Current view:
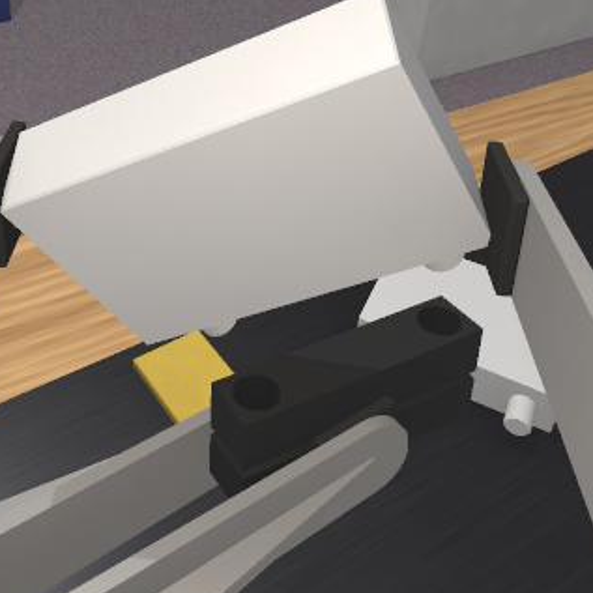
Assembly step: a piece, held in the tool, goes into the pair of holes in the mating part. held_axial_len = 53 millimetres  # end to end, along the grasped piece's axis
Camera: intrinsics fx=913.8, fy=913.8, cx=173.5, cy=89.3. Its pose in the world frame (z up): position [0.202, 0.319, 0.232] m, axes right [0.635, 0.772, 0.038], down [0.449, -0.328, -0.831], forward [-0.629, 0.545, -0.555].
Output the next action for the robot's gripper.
Swing the piece's tail end 24 deg right and 25 deg farther from the camera, pivoting on its leading end. Turn it 33 deg counterclockwise, as seen from its tail end. Move the piece 6 mm right and 3 mm farther from the camera. Then guide it straight in.

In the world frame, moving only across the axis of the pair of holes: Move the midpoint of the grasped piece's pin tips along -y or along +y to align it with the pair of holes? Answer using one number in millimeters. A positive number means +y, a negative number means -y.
+6

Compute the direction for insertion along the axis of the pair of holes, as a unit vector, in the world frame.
[0.14, -0.07, -0.99]

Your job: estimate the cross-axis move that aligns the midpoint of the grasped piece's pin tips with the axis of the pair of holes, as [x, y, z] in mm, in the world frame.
[2.4, 6.2, -0.1]

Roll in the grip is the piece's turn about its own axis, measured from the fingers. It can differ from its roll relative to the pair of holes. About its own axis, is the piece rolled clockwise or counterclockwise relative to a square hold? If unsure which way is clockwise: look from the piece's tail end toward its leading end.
counterclockwise

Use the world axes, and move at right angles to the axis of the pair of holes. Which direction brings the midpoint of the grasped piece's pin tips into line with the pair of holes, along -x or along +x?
+x

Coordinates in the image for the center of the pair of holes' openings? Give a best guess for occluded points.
[352, 354]

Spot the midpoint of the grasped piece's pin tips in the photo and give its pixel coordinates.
[327, 287]

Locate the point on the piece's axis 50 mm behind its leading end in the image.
[193, 116]

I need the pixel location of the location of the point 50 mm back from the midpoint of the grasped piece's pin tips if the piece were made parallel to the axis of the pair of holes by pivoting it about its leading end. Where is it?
[349, 24]

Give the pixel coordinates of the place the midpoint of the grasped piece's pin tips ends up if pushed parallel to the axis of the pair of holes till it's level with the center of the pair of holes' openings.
[320, 362]

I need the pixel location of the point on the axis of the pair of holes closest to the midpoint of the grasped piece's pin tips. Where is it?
[360, 280]
